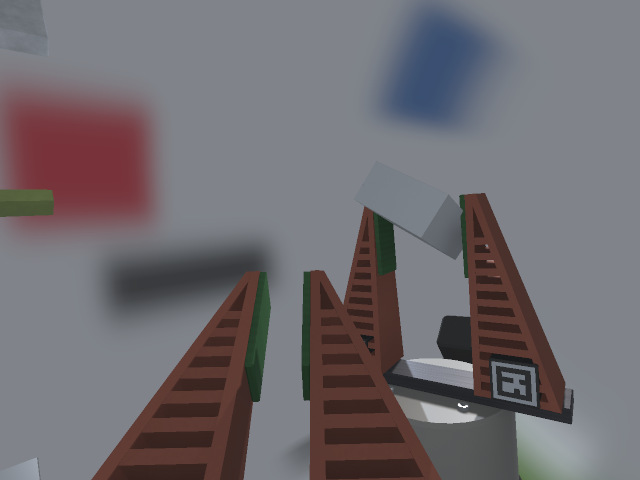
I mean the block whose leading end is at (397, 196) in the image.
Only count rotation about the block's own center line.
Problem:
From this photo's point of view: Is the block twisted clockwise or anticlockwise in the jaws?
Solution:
clockwise
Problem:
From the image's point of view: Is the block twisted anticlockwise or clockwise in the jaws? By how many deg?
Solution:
clockwise, 30°
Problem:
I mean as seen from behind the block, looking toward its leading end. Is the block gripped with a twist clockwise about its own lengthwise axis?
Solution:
no
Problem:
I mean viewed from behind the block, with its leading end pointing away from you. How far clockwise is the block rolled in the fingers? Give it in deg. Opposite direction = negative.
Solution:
-30
